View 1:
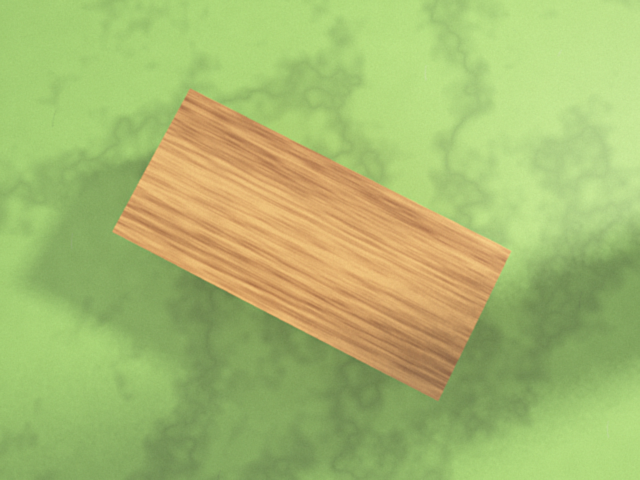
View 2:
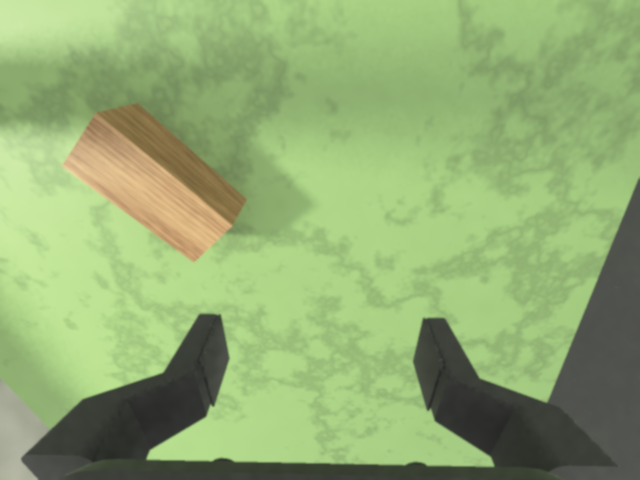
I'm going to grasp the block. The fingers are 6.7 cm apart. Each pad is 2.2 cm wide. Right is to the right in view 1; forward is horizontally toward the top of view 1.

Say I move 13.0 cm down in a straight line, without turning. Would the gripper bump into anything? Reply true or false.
false
